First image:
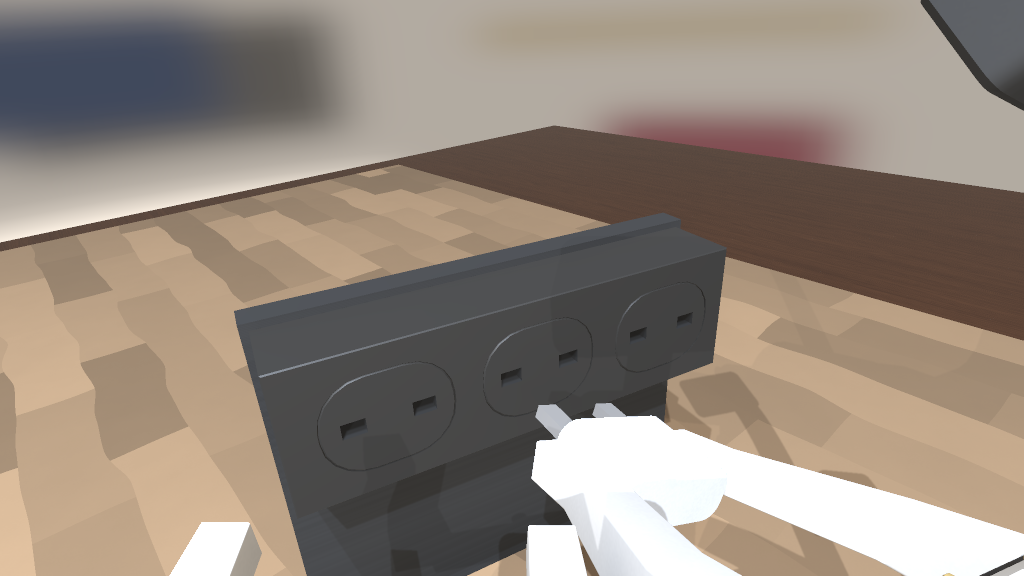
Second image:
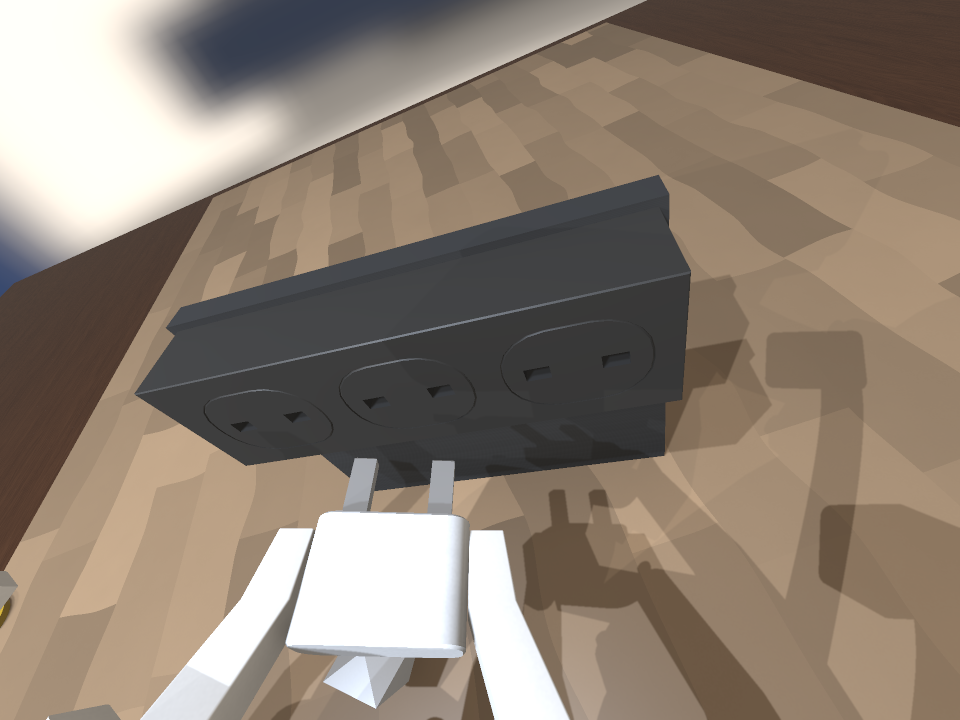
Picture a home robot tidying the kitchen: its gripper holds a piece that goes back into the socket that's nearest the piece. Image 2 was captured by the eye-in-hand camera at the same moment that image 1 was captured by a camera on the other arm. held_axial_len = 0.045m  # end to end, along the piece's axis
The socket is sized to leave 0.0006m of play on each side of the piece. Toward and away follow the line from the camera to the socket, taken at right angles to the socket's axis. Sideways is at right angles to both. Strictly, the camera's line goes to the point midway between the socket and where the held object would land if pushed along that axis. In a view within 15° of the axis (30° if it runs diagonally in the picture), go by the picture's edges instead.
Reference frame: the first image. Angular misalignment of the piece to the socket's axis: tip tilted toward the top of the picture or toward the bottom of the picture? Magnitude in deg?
Down, 1°
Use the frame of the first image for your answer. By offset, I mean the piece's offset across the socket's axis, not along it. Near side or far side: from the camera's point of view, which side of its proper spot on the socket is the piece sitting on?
Far side
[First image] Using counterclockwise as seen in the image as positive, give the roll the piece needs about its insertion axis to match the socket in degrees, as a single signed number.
20
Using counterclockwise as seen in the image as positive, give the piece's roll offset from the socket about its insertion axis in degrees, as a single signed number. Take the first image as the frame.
-20
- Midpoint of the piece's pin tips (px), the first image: [573, 408]
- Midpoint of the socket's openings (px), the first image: [540, 367]
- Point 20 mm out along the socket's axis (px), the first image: [572, 398]
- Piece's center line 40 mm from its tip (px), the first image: [660, 489]
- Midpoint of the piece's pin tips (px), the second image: [405, 461]
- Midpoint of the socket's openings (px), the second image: [408, 397]
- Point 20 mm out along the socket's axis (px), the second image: [398, 454]
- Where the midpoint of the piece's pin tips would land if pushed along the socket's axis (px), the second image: [414, 404]
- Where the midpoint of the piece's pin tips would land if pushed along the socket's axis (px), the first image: [541, 377]
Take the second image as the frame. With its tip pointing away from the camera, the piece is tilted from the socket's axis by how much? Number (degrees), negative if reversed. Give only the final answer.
1
